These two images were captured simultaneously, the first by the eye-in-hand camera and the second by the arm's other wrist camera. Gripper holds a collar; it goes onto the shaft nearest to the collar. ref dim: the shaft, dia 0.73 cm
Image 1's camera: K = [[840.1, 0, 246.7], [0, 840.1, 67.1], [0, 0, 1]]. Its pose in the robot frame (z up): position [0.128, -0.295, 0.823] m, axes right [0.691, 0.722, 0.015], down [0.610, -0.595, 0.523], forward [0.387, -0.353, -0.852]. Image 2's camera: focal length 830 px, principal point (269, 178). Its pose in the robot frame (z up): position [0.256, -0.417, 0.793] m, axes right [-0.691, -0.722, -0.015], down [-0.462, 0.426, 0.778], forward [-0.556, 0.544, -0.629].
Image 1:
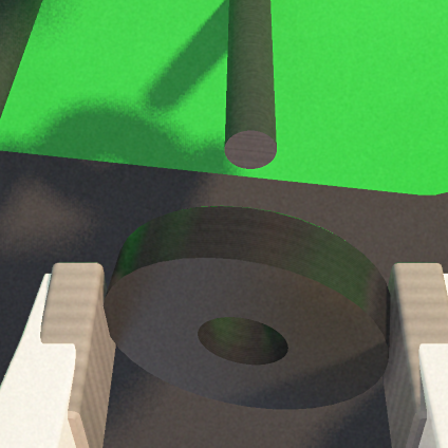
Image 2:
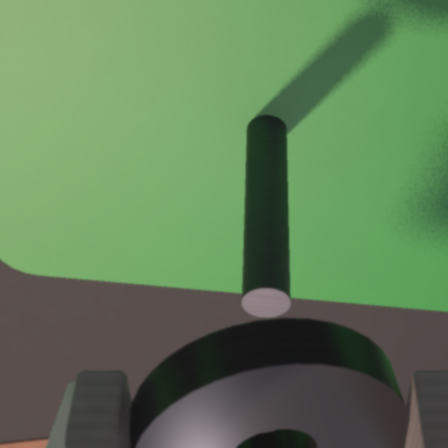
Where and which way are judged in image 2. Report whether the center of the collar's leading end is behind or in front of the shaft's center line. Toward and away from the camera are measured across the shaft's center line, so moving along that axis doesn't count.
In front

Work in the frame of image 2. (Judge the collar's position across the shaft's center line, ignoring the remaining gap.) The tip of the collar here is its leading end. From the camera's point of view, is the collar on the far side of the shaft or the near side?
The near side

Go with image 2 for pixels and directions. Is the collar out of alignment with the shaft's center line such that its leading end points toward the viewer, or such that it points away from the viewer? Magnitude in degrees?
Away, 6°

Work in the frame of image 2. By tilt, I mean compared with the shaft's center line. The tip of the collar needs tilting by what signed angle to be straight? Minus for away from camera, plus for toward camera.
+6°

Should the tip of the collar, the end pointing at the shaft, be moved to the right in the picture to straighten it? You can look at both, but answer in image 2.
Yes

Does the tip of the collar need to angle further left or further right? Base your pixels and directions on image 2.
Further right
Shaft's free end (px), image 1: (250, 150)
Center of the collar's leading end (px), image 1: (252, 289)
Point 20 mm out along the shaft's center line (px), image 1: (251, 264)
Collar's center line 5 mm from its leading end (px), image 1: (245, 326)
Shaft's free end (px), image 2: (266, 303)
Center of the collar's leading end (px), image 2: (264, 407)
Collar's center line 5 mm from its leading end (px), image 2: (271, 441)
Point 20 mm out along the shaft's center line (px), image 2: (265, 428)
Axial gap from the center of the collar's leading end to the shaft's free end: 19.8 mm
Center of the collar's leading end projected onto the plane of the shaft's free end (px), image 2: (265, 282)
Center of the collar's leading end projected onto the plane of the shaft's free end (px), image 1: (251, 176)

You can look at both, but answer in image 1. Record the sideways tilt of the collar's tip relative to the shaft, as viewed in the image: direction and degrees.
Right, 9°
